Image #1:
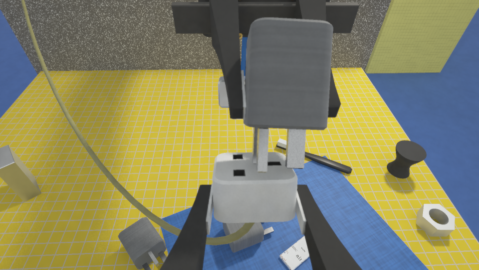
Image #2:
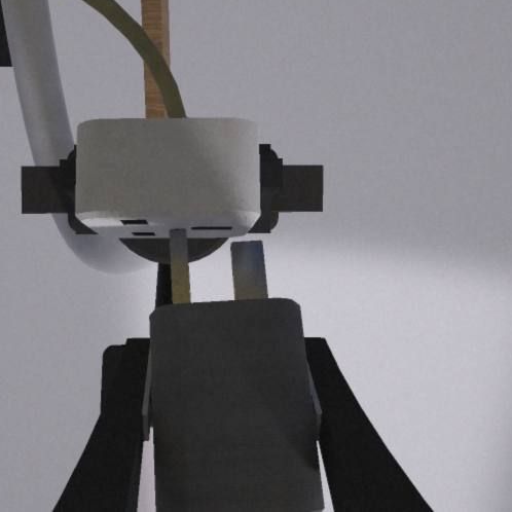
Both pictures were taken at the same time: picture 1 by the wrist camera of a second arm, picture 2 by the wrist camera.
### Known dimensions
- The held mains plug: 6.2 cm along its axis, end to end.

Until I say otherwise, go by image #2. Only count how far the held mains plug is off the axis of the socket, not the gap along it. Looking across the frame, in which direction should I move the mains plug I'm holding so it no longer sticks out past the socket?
To the left.

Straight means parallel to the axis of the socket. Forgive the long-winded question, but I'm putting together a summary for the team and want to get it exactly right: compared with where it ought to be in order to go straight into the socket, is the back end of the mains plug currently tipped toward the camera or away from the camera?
Toward

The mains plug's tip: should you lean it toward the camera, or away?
toward

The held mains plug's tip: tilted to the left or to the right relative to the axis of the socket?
left

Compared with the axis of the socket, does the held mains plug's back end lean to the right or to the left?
right

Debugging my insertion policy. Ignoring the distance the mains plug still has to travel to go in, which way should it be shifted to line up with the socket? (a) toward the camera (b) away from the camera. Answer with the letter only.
a

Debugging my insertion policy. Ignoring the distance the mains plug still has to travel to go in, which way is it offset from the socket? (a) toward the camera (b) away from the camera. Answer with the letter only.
b
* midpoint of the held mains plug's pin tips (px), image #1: x=278, y=167
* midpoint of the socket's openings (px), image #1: x=256, y=163
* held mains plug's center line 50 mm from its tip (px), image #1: x=283, y=59
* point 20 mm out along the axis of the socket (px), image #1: x=257, y=126
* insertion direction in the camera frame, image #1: [0.01, 0.96, 0.27]
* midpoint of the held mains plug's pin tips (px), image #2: x=216, y=244
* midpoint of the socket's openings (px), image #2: x=179, y=228
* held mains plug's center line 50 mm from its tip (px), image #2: x=232, y=452
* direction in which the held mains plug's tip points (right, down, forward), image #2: [-0.06, -0.94, 0.33]
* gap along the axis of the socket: 2.6 mm
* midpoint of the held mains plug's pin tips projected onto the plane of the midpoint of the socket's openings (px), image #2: x=216, y=234
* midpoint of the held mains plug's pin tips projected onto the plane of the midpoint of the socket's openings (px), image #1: x=278, y=172

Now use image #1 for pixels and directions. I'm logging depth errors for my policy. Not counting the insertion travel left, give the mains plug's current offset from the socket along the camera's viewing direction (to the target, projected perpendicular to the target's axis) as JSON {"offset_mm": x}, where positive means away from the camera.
{"offset_mm": -10.6}

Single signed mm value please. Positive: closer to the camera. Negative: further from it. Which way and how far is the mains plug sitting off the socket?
10.6

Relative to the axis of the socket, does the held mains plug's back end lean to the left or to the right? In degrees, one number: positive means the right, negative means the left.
1
